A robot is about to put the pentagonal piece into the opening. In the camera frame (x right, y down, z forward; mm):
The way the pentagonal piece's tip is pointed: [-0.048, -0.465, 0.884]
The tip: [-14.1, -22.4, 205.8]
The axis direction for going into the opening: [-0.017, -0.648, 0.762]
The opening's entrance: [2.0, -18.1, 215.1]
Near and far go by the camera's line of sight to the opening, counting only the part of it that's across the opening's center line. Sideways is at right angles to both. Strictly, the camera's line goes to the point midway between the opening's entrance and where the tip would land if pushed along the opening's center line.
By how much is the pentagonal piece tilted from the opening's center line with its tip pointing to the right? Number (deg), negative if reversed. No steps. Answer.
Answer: -2
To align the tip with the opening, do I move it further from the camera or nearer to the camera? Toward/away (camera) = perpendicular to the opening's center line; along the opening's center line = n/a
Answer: Further
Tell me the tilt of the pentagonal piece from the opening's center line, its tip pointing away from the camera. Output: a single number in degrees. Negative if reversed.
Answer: 13
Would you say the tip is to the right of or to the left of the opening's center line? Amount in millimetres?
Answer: Left, 16 mm
